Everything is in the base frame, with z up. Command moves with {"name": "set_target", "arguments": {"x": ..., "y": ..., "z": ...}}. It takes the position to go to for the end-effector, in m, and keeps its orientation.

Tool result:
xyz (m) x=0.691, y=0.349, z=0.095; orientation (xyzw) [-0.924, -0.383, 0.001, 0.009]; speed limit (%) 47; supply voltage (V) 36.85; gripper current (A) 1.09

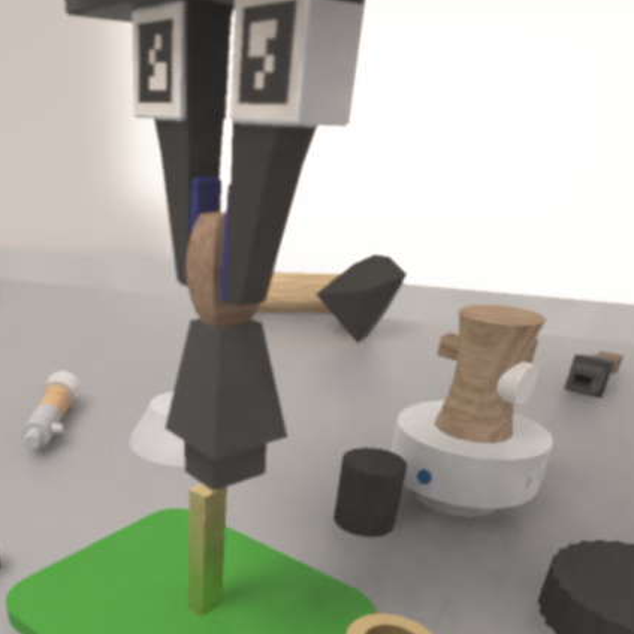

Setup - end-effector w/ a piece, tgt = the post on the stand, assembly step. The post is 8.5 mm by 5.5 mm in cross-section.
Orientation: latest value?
[-0.924, -0.383, 0.001, 0.009]
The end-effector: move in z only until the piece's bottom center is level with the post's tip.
{"name": "set_target", "arguments": {"x": 0.691, "y": 0.349, "z": 0.084}}
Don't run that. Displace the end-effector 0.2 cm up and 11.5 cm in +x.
{"name": "set_target", "arguments": {"x": 0.806, "y": 0.349, "z": 0.097}}
